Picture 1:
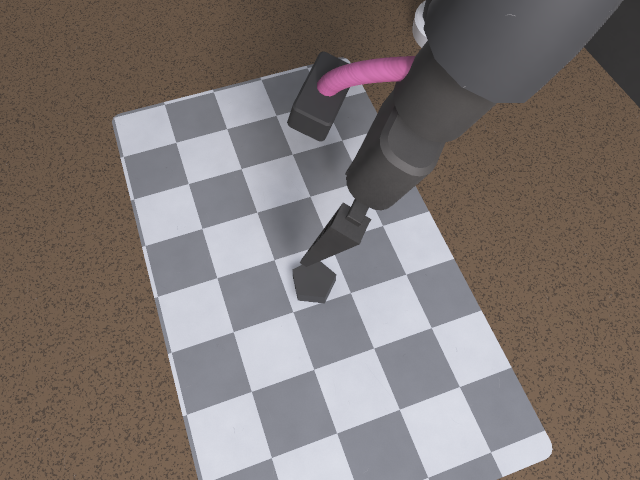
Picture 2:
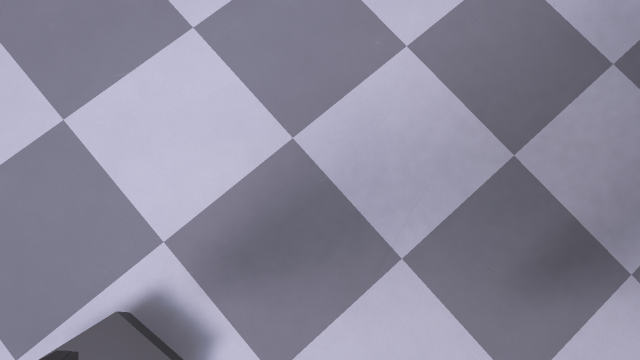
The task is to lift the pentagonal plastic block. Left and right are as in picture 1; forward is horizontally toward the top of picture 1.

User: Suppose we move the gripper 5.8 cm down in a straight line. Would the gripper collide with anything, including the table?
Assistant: Yes
